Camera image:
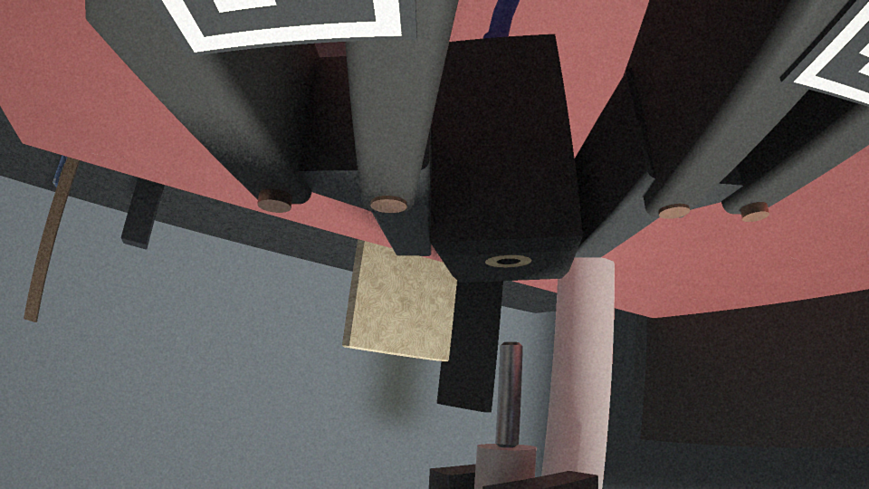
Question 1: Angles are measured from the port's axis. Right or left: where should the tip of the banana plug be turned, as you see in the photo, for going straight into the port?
left
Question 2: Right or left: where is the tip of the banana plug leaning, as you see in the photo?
right
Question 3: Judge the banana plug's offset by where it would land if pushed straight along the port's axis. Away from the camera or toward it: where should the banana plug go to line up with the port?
Toward it
